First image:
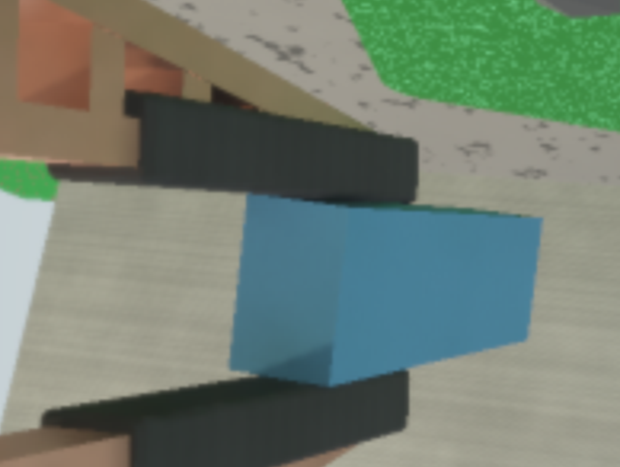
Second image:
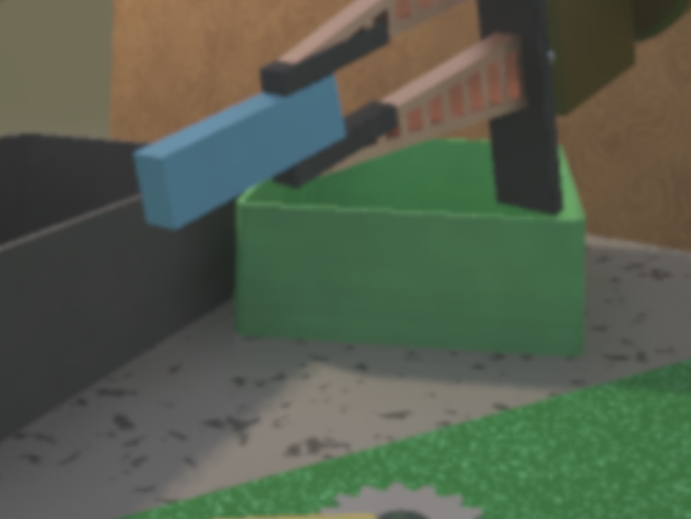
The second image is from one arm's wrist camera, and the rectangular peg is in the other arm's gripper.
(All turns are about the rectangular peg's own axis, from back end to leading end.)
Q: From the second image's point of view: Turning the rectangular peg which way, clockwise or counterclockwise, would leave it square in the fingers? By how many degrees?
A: Clockwise, 5 deg

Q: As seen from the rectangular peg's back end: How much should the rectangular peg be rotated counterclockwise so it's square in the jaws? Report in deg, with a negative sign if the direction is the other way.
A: 5

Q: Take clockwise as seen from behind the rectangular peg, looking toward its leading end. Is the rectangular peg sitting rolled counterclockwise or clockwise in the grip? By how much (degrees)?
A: Clockwise, 5 deg
